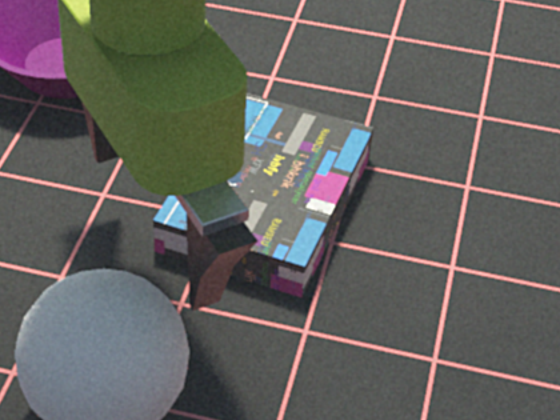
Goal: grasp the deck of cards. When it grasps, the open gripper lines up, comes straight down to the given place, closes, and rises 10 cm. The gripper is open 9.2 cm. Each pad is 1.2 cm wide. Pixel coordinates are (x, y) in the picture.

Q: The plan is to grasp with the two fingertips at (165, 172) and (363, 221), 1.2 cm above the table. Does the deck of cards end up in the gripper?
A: Yes
